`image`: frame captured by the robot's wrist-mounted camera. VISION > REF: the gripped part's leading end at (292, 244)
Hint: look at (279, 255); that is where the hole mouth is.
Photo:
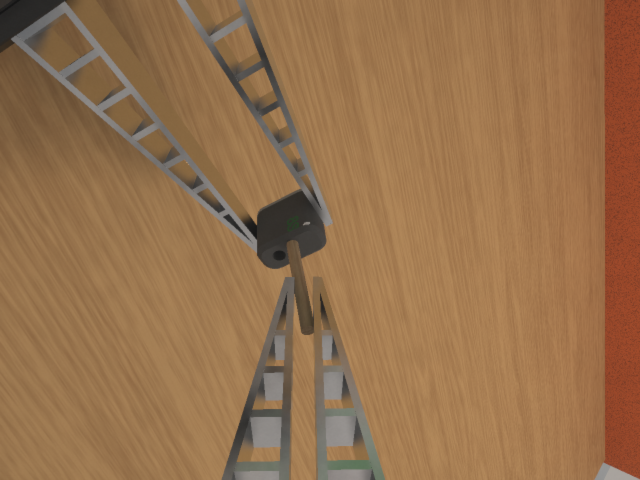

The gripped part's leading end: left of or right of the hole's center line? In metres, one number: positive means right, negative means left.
0.0049
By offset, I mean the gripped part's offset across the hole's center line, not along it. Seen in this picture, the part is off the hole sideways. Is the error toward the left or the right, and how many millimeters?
Toward the right, 4.9 mm
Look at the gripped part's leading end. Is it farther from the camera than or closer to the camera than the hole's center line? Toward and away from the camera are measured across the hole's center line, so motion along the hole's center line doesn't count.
closer
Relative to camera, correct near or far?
Far
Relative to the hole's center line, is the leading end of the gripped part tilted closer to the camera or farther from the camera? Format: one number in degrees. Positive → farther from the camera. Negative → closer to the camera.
-2
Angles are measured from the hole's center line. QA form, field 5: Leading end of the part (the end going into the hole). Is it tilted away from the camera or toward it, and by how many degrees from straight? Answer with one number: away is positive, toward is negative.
-2°
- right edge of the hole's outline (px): (285, 255)
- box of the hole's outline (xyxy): [272, 250, 285, 260]
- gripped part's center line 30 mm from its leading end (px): (304, 309)
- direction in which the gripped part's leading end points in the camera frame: [-0.17, -0.65, 0.74]
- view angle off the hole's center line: 41°
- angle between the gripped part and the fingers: 9°
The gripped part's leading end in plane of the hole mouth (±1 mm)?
yes
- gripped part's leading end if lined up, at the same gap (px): (279, 256)
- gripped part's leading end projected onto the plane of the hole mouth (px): (292, 244)
